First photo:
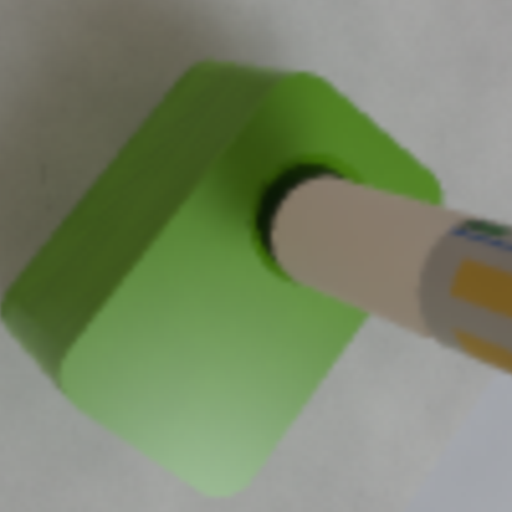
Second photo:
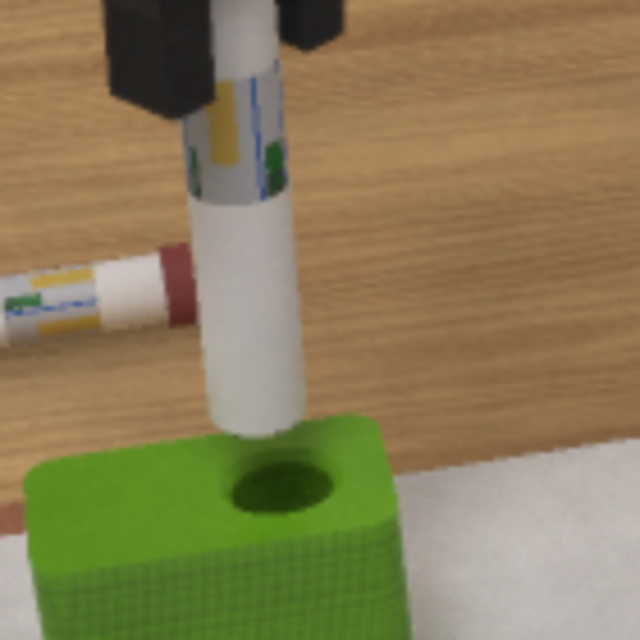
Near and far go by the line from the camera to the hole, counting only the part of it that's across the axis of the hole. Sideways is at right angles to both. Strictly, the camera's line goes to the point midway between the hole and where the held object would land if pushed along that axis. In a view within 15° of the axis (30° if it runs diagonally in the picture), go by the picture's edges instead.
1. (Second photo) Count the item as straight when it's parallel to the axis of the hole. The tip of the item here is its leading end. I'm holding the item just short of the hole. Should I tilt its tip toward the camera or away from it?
Toward the camera.
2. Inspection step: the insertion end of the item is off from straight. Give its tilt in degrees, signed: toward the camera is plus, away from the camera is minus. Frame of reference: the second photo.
-3°
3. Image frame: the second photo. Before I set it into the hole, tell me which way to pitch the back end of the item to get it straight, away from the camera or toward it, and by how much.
Away from the camera by 3°
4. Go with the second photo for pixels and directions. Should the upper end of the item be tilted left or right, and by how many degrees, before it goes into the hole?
Left, 2 degrees
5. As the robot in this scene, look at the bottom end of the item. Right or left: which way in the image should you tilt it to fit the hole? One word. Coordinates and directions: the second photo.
right
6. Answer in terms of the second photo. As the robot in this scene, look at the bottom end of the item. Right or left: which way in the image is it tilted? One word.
left
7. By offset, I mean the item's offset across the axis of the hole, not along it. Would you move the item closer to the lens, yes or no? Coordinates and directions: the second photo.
Yes
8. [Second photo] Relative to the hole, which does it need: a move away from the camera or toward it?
toward
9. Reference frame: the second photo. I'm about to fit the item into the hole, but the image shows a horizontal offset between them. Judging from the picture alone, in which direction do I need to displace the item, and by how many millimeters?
Right, 2.3 mm.
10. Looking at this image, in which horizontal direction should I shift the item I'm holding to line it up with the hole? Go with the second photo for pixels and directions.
To the right.
